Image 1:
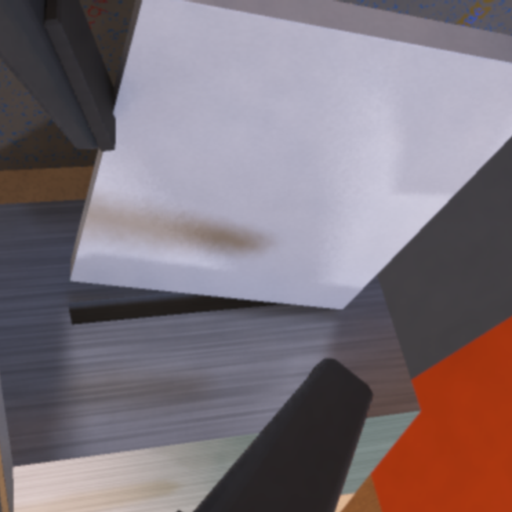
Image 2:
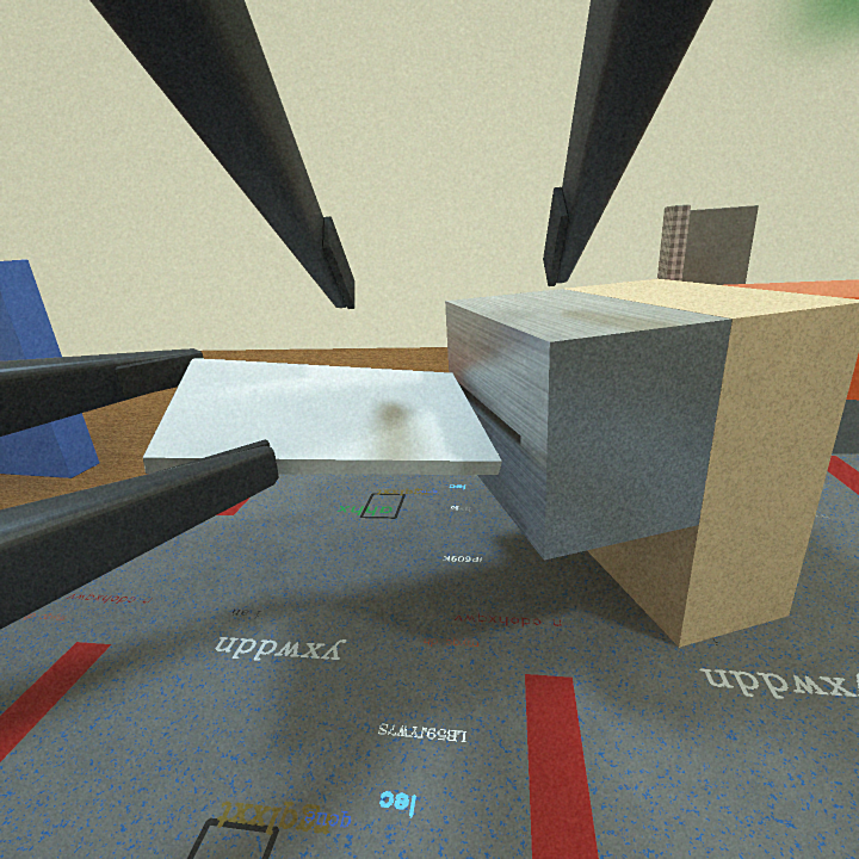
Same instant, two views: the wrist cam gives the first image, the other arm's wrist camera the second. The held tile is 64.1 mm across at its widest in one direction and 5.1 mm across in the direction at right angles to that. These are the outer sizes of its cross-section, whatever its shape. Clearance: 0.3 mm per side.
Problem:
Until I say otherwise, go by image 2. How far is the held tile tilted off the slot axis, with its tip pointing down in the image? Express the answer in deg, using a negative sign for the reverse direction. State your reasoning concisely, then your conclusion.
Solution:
Tip at (472, 416)
50 mm back along its center line: (333, 411)
If it were straight, that would be at (334, 438)
The difference has a component of 26.0 px up in the image
At about 2.93 px/mm, that's 26.0 / 2.93 = 8.9 mm
Its rear end leans asin(8.9 / 50) = 10° that way, so its tip points down in the image
Answer: 10

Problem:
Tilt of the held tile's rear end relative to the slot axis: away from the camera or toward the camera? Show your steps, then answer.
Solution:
If it were straight, the held tile would be seen about 73° from end-on
It's seen about 71° from end-on
Its rear end leans 73 - 71 = 2° toward the camera, so its tip points away from the camera
Answer: toward

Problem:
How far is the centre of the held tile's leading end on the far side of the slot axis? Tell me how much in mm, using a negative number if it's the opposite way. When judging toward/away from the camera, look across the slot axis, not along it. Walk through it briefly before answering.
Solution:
Image 2: tip at (472, 416), slot at (483, 411)
Image 1: tip at (211, 285), slot at (209, 300)
Let g be the gap along the axis, d the offset away from image 2's camera, and s the offset downward in image 2
s ≈ 1.3 mm
In image 2 it looks 4.3 mm out along the axis: 0.95 g + 0.32 d = 4.3
In image 1 it looks -0.5 mm across the axis (right is positive): 0.66 d - 0.75 s = -0.5
Solving: g = 4.3 mm, d = 0.7 mm
Answer: 0.7

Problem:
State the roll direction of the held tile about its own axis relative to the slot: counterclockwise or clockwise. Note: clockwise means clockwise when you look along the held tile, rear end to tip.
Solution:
clockwise

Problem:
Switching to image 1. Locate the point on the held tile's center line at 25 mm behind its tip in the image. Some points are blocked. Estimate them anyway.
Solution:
(238, 240)

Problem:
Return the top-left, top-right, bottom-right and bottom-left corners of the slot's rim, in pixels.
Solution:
(67, 302), (334, 278), (340, 298), (71, 324)

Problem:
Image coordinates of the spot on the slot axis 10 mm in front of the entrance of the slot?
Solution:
(216, 277)

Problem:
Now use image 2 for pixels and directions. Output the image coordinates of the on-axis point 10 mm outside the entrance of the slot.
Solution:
(457, 415)

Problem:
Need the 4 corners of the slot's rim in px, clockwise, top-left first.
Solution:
(456, 381), (520, 435), (520, 453), (457, 394)

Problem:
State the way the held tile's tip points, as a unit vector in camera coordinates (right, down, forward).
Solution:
[0.97, 0.03, 0.25]

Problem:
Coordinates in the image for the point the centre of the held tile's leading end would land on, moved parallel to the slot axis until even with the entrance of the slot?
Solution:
(483, 415)

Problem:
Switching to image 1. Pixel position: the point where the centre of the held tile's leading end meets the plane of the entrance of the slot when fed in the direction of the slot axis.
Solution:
(208, 295)
